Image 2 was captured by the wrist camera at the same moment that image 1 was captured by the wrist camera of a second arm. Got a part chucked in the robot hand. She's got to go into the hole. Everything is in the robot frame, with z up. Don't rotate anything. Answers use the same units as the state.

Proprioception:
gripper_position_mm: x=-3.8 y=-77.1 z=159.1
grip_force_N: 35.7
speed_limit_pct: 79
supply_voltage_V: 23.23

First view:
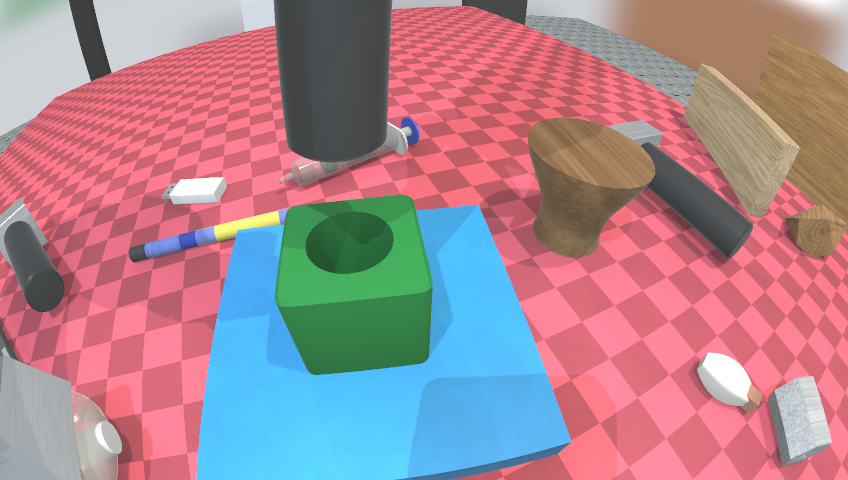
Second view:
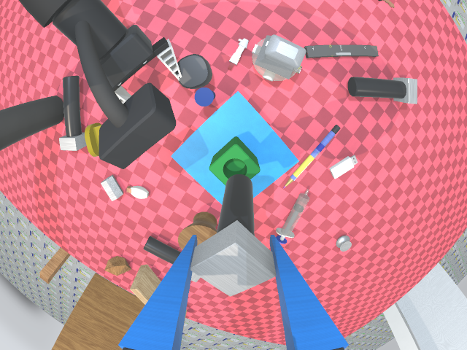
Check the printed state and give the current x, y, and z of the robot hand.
x=-3.8 y=-77.1 z=159.1
